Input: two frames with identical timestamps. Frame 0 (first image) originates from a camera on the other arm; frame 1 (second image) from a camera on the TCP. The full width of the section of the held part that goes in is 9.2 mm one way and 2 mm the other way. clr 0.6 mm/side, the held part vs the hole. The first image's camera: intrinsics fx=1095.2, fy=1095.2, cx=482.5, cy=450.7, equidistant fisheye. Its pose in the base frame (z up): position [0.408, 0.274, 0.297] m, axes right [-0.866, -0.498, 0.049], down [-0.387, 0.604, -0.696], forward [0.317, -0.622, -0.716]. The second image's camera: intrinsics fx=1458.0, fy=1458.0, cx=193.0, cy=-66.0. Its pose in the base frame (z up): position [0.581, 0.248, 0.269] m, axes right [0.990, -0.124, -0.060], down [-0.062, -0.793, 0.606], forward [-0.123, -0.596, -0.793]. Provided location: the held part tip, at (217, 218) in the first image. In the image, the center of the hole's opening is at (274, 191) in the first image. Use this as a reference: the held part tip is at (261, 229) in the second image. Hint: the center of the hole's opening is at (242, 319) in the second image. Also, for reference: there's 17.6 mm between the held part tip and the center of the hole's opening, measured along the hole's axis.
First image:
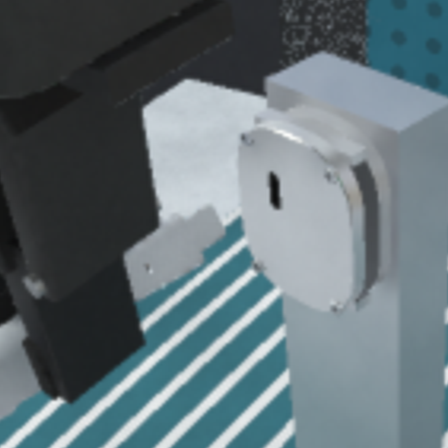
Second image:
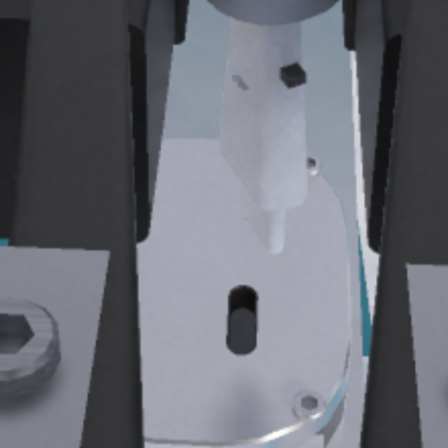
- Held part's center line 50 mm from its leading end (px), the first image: (55, 331)
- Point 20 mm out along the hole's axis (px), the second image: (244, 213)
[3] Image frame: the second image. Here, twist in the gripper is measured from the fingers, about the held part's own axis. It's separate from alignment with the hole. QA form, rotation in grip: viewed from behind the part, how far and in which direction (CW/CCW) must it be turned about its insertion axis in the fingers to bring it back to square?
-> 28.7° CW
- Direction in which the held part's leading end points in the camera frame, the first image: [0.59, -0.59, 0.54]
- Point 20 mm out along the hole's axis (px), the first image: (215, 226)
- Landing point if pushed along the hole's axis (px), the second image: (257, 321)
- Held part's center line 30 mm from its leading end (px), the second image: (265, 32)
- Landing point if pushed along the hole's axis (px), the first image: (269, 187)
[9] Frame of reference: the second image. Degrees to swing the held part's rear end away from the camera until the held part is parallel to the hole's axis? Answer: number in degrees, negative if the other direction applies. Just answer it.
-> -3.0
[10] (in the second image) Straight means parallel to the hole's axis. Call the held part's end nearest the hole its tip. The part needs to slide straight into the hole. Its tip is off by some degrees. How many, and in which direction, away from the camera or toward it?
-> 3.0 degrees, toward the camera.
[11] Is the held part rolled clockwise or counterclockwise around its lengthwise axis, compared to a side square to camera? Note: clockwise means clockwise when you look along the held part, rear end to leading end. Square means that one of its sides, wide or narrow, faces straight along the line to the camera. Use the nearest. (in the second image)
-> Counterclockwise
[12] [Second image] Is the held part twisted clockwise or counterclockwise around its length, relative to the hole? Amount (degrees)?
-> Counterclockwise, 28.7 degrees
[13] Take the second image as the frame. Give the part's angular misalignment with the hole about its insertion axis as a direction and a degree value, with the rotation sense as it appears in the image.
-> anticlockwise 28.7 deg
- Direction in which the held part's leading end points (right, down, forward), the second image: [0.01, 0.83, 0.56]
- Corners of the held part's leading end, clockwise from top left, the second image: (238, 208), (251, 203), (284, 250), (270, 255)
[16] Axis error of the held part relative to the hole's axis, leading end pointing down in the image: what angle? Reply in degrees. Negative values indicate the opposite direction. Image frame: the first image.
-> -2.5
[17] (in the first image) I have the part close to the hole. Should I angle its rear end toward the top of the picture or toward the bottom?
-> Top
